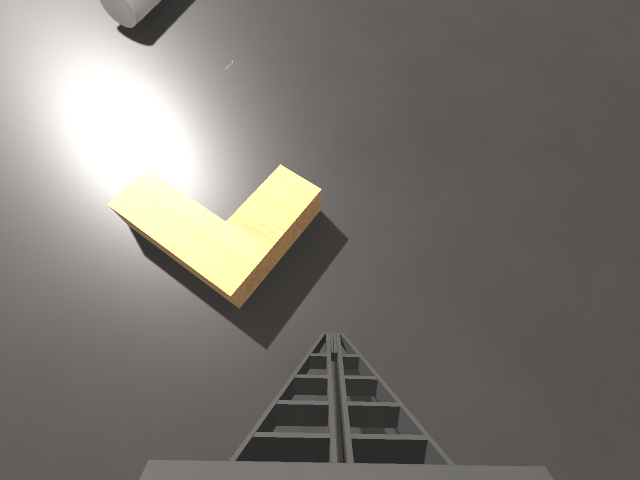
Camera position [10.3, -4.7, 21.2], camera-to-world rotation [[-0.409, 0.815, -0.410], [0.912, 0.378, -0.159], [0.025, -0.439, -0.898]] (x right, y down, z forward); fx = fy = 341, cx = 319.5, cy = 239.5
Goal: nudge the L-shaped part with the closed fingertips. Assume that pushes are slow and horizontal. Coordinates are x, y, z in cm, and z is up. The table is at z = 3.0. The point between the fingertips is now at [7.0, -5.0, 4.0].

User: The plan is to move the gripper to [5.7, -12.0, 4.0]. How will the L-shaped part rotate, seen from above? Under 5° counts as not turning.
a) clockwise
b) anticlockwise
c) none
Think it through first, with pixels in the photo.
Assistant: The push goes from [332, 336] to [223, 259].
In the photo, it goes mostly left.
The center of mass is at [222, 229].
The push's line passes below the center of mass.
Pushing left, below the center of mass, turns it clockwise.
Answer: a
